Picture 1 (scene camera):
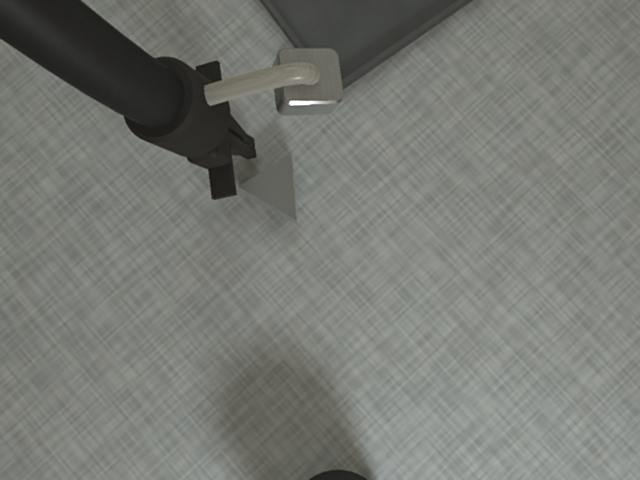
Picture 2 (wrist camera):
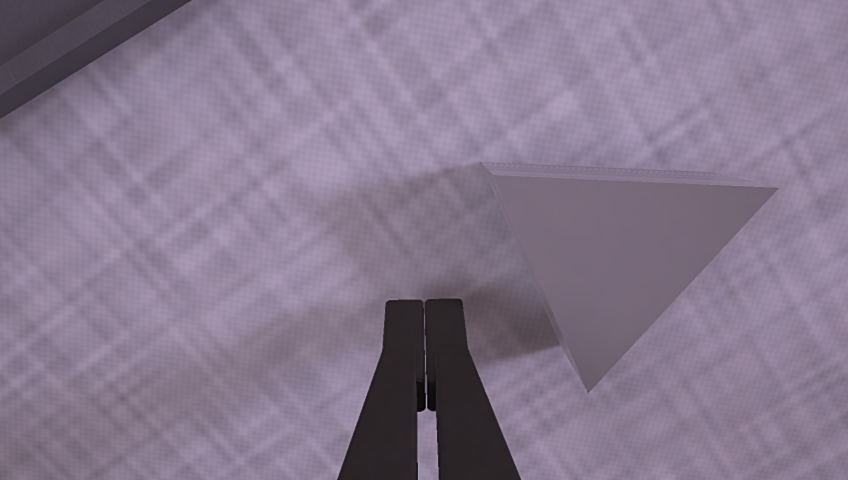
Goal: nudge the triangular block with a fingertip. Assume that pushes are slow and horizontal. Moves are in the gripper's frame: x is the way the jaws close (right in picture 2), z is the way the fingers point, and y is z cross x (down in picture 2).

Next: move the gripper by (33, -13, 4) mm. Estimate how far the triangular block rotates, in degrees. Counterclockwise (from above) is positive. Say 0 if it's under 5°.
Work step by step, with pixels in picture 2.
The push goes from (424, 313) to (564, 254).
In picture 2, it goes mostly right.
The center of mass is at (600, 242). Projected to the push's height, it's at (596, 239).
The push's line passes through the center of mass.
Pushing right, through the center of mass, slides it with almost no turn.
Answer: 0
